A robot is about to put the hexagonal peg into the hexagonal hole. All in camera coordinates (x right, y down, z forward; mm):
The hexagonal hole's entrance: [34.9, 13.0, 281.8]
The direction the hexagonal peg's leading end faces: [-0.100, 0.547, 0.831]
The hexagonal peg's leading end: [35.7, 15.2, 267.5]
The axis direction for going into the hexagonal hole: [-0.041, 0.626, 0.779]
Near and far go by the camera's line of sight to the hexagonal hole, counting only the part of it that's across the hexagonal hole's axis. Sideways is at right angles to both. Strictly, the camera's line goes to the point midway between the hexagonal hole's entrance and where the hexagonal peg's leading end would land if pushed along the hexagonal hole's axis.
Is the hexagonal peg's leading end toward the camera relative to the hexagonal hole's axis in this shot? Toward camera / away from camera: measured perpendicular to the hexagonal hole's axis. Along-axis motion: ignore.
Yes
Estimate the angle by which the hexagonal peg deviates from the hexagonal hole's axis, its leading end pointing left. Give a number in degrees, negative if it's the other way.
5
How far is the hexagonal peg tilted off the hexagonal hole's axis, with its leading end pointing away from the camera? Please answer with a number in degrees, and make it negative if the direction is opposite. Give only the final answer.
4
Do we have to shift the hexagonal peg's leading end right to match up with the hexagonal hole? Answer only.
No
